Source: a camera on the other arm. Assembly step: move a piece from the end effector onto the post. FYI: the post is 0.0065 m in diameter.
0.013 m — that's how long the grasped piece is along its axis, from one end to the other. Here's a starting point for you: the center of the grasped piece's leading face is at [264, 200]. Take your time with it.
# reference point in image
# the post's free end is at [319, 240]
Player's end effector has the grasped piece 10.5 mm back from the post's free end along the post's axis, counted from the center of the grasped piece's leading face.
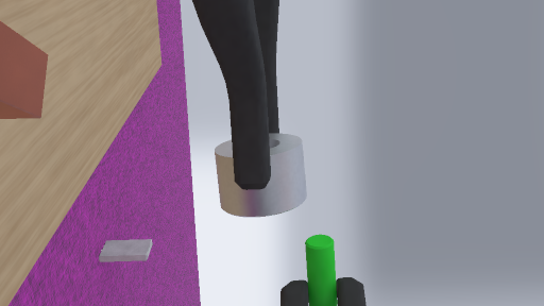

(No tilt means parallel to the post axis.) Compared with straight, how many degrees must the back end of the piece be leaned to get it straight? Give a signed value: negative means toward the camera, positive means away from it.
-2°

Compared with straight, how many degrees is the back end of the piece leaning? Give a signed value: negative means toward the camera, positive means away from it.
+2°

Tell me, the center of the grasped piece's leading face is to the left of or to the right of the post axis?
left

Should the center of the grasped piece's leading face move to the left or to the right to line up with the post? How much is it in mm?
right, 11.7 mm

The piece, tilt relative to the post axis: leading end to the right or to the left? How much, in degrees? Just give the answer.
right, 1 degree

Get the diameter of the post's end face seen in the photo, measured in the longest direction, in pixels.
29 px

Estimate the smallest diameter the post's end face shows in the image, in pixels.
14 px

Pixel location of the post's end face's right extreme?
[333, 239]

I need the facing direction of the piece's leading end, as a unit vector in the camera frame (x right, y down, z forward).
[0.08, 0.99, 0.12]
